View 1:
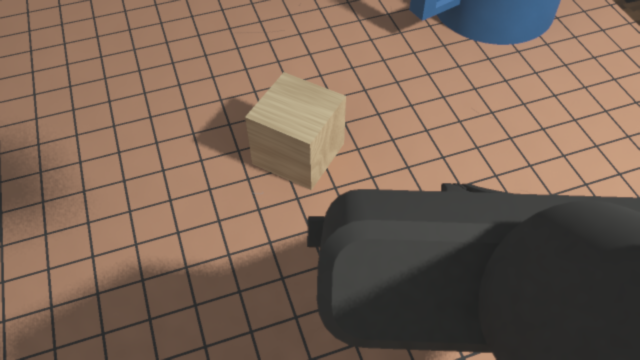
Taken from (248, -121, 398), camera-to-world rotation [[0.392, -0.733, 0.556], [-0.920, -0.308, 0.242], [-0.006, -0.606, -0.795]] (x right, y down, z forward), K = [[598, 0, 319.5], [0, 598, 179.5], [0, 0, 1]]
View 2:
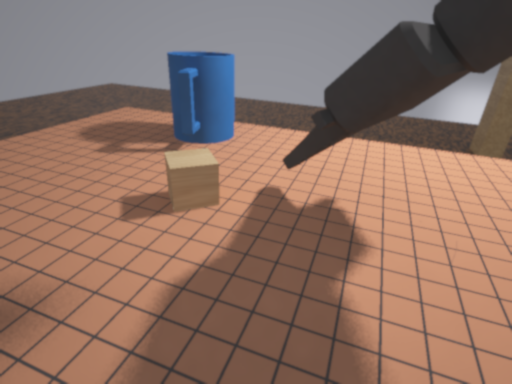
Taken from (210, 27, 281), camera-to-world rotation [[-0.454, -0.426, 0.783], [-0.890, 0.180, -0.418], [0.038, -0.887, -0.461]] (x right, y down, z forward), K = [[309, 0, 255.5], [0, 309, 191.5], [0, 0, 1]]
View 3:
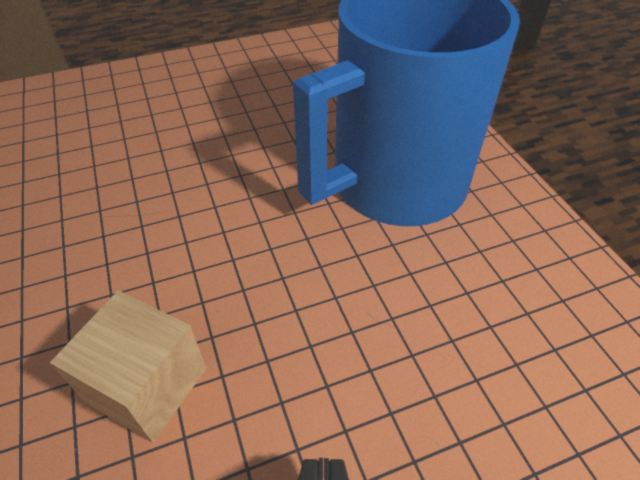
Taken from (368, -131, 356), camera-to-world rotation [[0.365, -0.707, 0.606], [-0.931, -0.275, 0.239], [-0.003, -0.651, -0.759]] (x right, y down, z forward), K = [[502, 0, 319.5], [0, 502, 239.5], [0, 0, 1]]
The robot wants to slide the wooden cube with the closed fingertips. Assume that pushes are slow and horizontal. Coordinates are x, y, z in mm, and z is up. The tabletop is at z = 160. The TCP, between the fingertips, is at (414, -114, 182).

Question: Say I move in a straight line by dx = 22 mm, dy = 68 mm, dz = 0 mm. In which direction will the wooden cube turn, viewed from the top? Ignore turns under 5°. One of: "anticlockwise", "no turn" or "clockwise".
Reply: anticlockwise

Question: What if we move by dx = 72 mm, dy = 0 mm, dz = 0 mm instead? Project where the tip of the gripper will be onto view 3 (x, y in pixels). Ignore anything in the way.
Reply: (386, 301)

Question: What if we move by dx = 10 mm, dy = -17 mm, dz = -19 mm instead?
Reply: (378, 479)

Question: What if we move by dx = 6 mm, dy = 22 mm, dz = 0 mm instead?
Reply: (269, 430)

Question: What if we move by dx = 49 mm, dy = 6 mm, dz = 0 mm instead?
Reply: (354, 341)
